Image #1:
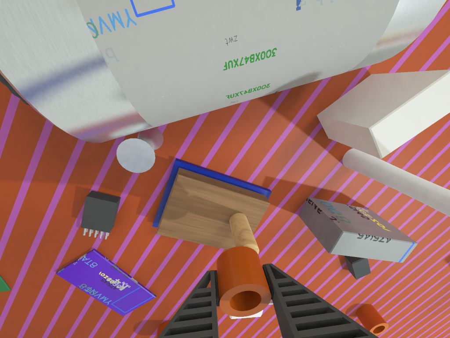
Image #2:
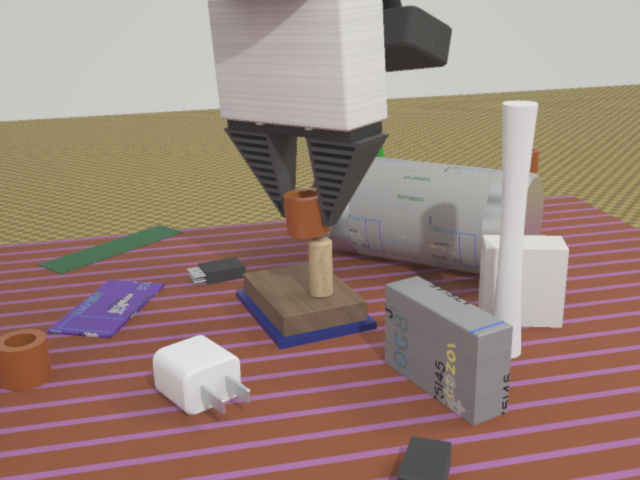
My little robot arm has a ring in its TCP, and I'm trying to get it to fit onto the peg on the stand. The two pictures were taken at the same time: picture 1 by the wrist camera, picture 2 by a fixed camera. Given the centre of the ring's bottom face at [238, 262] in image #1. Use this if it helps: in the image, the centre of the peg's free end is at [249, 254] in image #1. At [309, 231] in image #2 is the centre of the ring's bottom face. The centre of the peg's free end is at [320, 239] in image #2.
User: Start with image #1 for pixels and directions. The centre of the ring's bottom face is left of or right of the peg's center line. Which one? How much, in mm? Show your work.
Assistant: Leading end at [238, 262], peg at [249, 254]
Gap along the axis ≈ 3.1 mm
Pushed straight on, it lands at [236, 257]
Its miss has a component of 12.7 px left
Scale that way ≈ 1.79 px/mm
Offset = 12.7 / 1.79 = 7.1 mm
So: Left, 7.1 mm

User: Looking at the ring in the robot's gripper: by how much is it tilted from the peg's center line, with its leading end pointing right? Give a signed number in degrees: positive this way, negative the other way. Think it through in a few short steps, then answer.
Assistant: Leading end at [238, 262]
20 mm back along its center line: [245, 299]
If it were straight, that would be at [247, 298]
The difference has a component of 2.0 px left
At about 2.22 px/mm, that's 2.0 / 2.22 = 0.9 mm
Its tail end leans asin(0.9 / 20) = 3° that way, so its leading end points right
So: 3
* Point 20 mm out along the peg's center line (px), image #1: [260, 288]
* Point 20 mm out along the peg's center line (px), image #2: [319, 202]
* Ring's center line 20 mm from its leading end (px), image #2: [306, 195]
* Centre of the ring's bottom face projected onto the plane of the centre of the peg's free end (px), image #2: [309, 236]
